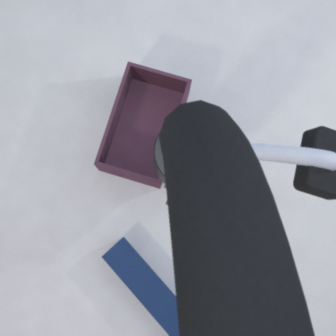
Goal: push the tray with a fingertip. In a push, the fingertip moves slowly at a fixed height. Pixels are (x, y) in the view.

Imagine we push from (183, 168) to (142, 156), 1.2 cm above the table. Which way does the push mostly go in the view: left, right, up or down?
left

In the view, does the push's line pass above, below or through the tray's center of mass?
Below it

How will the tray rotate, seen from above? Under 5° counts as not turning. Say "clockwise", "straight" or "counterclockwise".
clockwise
